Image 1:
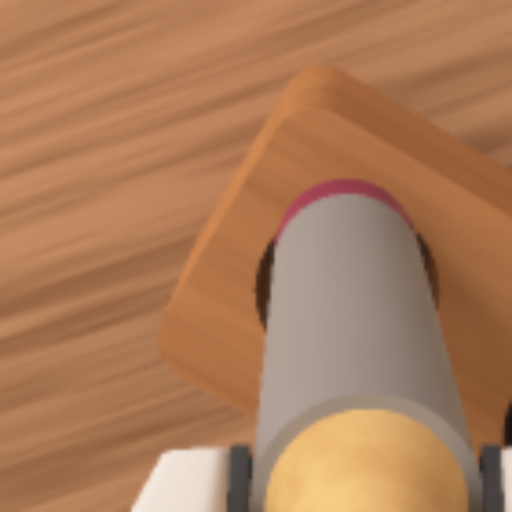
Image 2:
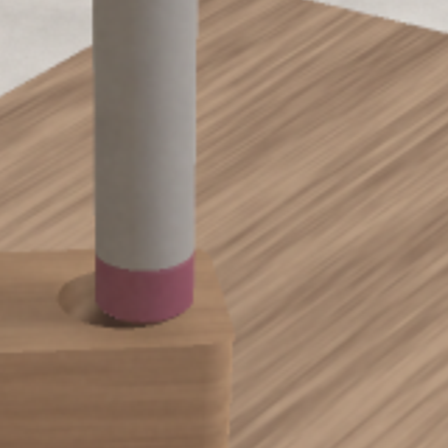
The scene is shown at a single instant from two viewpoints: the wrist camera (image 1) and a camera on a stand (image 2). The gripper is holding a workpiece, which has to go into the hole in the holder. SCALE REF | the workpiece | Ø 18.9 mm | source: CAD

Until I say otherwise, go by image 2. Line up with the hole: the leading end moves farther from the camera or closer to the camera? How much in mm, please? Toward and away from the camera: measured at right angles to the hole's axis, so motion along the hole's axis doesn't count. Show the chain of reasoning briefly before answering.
Image 2: leading end at (144, 302), hole at (122, 298)
Image 1: leading end at (345, 246), hole at (347, 291)
Let g be the gap along the axis, d the offset away from image 2's camera, and s the offset to the right in image 2
s ≈ 4.3 mm
In image 2 it looks -0.8 mm out along the axis: 0.89 g + 0.46 d = -0.8
In image 1 it looks -6.0 mm out along the axis: 0.24 g + 0.77 d - 0.59 s = -6.0
Solving: g = 1.7 mm, d = -5.0 mm
So: Farther, 5.0 mm
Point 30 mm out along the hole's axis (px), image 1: (346, 353)
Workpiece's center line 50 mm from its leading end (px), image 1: (354, 353)
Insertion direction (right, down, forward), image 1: [-0.01, -0.14, 0.99]
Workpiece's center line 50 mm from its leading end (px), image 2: (144, 59)
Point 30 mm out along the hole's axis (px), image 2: (125, 156)
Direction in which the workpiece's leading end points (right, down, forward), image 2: [0.03, 0.85, 0.53]
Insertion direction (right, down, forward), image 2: [0.01, 0.85, 0.53]
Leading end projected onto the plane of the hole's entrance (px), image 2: (144, 311)
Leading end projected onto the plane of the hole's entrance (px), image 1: (345, 243)
